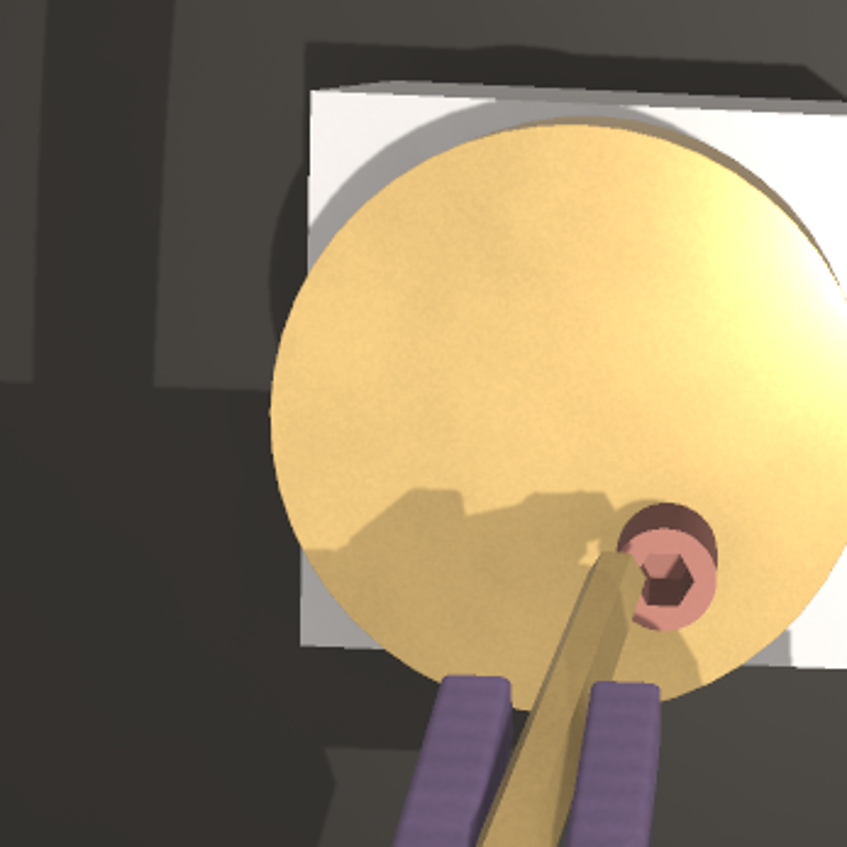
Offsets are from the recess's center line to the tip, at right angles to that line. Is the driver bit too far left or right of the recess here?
left

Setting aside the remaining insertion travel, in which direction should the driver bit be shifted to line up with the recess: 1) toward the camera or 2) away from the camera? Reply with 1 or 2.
2

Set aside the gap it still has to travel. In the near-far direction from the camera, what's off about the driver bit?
It's too near the camera.

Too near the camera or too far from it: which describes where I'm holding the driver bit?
Too near the camera.

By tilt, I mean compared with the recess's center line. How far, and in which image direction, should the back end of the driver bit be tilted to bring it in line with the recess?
5.6° to the right

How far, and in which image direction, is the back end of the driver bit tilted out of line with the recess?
5.6° to the left

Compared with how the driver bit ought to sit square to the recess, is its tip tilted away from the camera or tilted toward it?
Toward it
